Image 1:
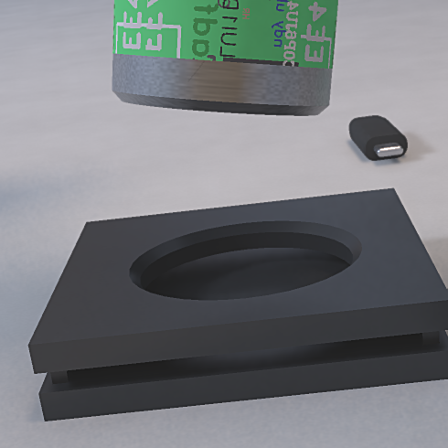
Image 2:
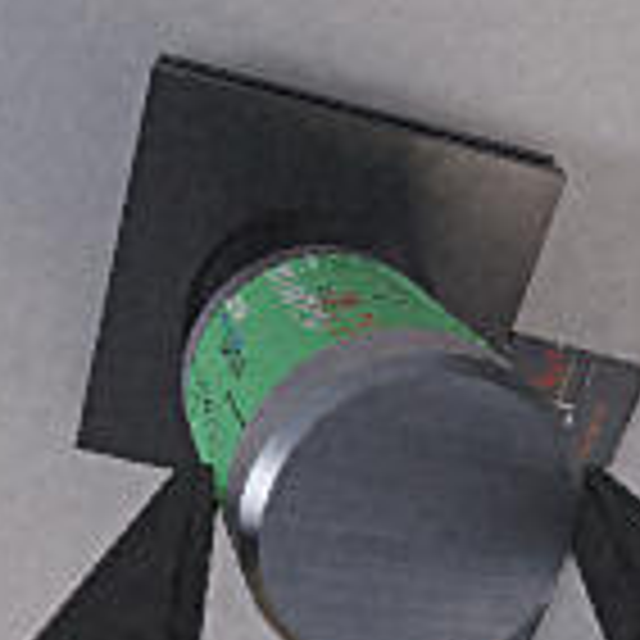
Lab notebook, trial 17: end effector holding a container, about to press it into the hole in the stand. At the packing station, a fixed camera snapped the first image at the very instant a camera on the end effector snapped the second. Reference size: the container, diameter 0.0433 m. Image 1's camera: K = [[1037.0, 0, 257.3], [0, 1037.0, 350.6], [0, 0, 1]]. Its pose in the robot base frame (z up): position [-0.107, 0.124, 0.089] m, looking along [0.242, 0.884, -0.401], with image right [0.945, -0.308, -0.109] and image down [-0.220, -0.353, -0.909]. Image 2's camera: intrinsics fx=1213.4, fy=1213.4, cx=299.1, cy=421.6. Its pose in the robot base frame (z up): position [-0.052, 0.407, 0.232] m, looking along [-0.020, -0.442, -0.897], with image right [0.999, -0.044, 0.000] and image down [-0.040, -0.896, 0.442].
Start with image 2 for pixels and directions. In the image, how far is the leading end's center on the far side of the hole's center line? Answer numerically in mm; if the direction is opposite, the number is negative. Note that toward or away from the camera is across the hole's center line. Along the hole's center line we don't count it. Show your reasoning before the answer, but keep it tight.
Image 2: leading end at (312, 372), hole at (311, 331)
Image 1: leading end at (220, 107), hole at (245, 256)
Let g be the gap along the axis, d the offset away from image 2's camera, and s the offset to the right in image 2
s ≈ -0.1 mm
In image 2 it looks 6.8 mm out along the axis: 0.37 g + 0.93 d = 6.8
In image 1 it looks 30.1 mm out along the axis: 0.95 g - 0.31 d + 0.08 s = 30.1
Solving: g = 30.2 mm, d = -4.7 mm
Final answer: -4.7
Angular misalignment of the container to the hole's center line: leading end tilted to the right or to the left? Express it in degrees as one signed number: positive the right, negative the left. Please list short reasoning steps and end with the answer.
Leading end at (312, 372)
50 mm back along its center line: (398, 497)
If it were straight, that would be at (316, 533)
The difference has a component of 82.7 px to the right
At about 7.93 px/mm, that's 82.7 / 7.93 = 10.4 mm
Its rear end leans asin(10.4 / 50) = 12° that way, so its leading end points to the left
Final answer: -12
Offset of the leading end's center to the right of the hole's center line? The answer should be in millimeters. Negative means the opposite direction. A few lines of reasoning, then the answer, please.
Leading end at (312, 372), hole at (311, 331)
Gap along the axis ≈ 30.1 mm
Pushed straight in, it lands at (310, 306)
Its miss has a component of 0.4 px to the left
Scale that way ≈ 5.36 px/mm
Offset = 0.4 / 5.36 = 0.1 mm
Final answer: -0.1
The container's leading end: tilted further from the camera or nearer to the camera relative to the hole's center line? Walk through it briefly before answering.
Leading end at (312, 372)
50 mm back along its center line: (398, 497)
If it were straight, that would be at (316, 533)
The difference has a component of 28.4 px nearer to the camera
At about 6.84 px/mm, that's 28.4 / 6.84 = 4.2 mm
Its rear end leans asin(4.2 / 50) = 5° that way, so its leading end points further from the camera
Final answer: Further
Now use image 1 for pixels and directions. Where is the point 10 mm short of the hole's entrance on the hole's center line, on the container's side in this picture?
(239, 210)
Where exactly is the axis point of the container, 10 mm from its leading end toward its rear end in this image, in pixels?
(223, 55)
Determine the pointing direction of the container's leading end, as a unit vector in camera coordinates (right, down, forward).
[-0.07, 0.96, 0.27]
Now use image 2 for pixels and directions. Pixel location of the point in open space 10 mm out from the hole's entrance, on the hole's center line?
(312, 352)
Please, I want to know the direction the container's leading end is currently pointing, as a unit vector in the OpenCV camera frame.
[-0.21, -0.35, 0.91]
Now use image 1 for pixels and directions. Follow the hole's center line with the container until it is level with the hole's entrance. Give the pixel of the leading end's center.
(238, 250)
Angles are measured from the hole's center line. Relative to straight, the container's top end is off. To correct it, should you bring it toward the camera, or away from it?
toward
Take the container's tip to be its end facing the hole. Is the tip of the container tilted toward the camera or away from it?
toward
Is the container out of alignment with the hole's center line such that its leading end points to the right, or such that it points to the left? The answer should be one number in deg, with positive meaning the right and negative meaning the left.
-11
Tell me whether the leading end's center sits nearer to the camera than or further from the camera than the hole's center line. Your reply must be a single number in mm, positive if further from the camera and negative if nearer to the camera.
4.7
